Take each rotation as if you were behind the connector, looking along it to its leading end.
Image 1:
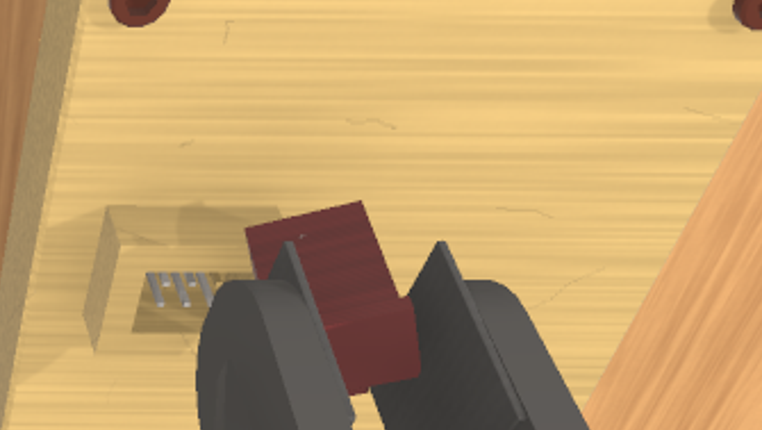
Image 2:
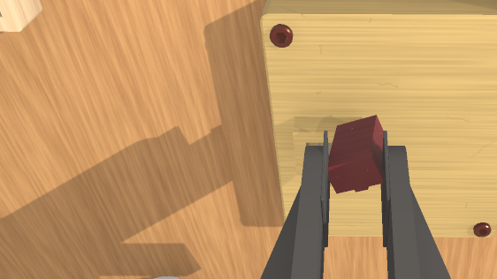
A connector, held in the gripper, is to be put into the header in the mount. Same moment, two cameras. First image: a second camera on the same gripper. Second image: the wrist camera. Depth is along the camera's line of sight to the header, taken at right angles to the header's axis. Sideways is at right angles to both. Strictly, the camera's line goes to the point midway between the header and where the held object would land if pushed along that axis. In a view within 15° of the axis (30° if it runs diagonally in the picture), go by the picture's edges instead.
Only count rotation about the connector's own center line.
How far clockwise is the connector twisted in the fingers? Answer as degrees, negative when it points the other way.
-22.4
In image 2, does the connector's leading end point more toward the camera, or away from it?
away
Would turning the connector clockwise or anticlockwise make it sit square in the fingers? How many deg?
clockwise, 22.4 deg
